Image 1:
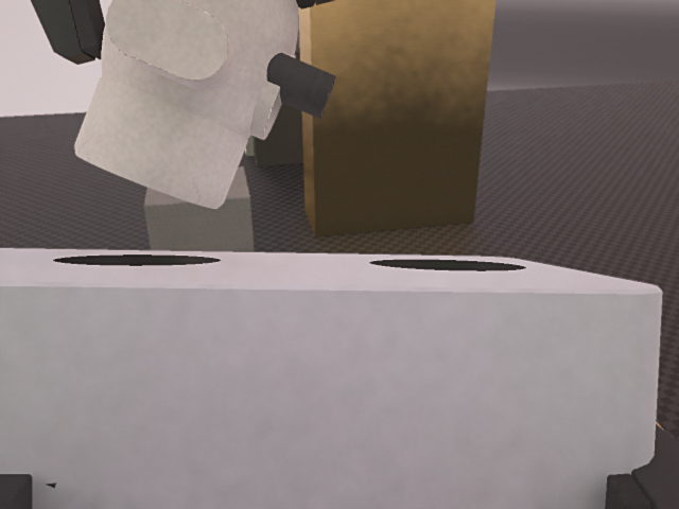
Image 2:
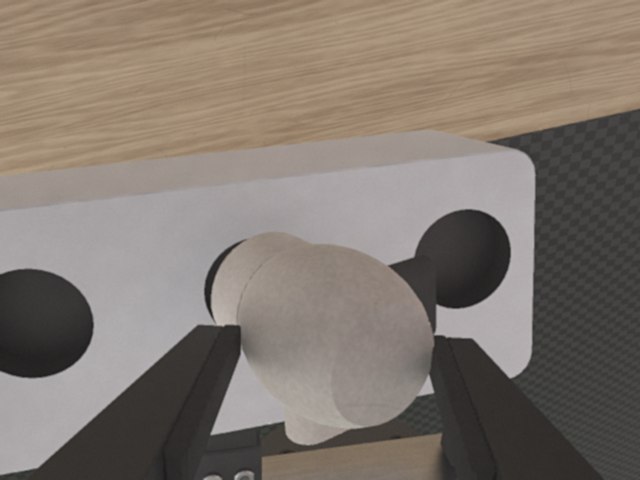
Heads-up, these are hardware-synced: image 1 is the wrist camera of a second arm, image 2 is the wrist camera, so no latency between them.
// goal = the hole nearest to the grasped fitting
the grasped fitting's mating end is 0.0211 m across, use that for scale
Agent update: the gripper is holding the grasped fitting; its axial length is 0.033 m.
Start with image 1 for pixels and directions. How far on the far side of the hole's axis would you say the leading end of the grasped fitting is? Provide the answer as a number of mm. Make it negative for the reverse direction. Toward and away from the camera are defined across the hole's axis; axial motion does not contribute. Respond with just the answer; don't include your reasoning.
3.9
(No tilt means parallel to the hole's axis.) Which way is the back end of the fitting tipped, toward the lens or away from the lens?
Toward the lens
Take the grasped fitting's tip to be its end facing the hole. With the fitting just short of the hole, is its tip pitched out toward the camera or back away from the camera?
Back away from the camera
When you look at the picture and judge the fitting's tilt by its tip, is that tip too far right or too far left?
The tip is too far left.
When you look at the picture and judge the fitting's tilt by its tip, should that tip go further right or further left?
The tip should go further right.
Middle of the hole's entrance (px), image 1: (140, 259)
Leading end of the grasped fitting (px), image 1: (149, 181)
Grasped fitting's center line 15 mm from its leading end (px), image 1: (188, 81)
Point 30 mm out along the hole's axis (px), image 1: (140, 32)
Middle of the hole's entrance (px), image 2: (260, 290)
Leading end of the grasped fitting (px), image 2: (265, 289)
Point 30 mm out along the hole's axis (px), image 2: (282, 361)
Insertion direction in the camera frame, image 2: [-0.20, -0.26, 0.94]
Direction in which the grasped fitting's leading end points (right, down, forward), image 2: [-0.54, -0.23, 0.81]
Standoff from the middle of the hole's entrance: 10.6 mm
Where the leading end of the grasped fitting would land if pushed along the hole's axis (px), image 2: (259, 270)
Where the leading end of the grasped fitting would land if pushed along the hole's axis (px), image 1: (149, 257)
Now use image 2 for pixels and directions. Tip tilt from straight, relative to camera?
6° toward the camera.
